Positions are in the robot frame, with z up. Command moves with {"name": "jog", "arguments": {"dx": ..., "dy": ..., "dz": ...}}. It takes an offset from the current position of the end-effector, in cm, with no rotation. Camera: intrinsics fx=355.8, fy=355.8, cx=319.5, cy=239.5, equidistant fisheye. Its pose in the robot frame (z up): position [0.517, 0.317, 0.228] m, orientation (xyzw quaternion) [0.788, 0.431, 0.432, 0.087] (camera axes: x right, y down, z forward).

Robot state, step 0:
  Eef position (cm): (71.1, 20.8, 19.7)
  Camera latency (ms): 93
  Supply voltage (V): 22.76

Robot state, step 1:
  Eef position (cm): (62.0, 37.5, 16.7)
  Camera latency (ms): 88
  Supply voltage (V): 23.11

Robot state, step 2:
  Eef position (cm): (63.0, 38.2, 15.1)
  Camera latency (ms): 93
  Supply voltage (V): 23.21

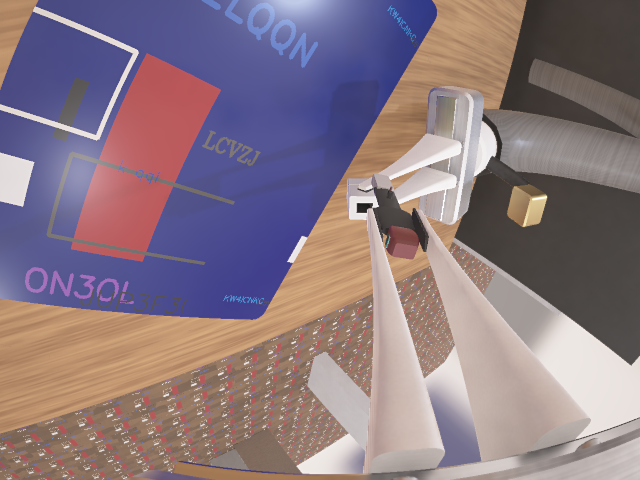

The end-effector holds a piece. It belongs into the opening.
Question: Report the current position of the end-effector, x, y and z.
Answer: (63.0, 38.2, 15.1)
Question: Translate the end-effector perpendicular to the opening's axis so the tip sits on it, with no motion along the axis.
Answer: {"name": "jog", "arguments": {"dx": 1.7, "dy": -1.3, "dz": -0.2}}
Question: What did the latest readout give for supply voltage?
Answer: 23.21 V
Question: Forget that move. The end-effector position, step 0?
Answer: (71.1, 20.8, 19.7)
